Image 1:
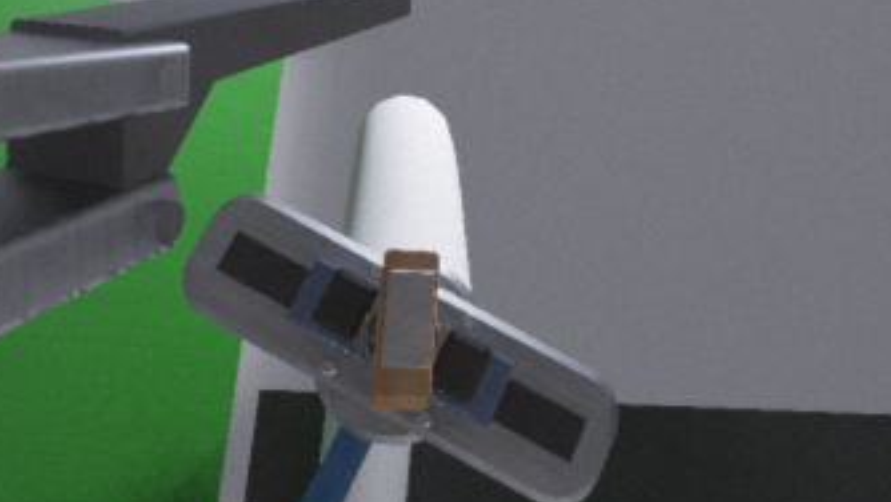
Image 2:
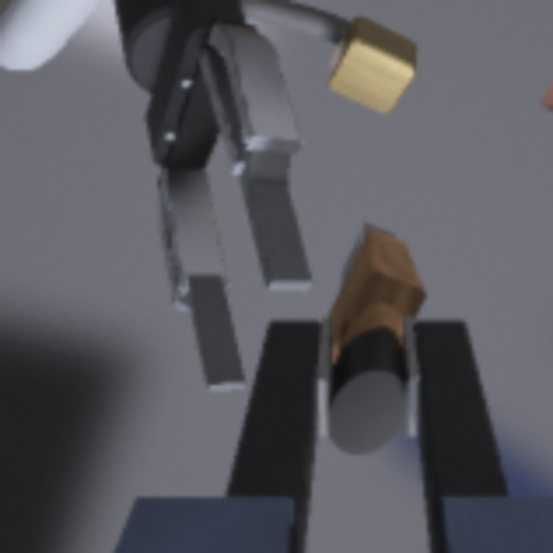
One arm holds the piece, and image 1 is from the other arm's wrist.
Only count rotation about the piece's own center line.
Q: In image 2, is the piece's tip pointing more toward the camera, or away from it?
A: away
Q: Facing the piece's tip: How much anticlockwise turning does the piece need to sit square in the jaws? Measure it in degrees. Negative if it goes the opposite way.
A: -24
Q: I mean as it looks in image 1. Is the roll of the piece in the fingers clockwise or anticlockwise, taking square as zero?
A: anticlockwise
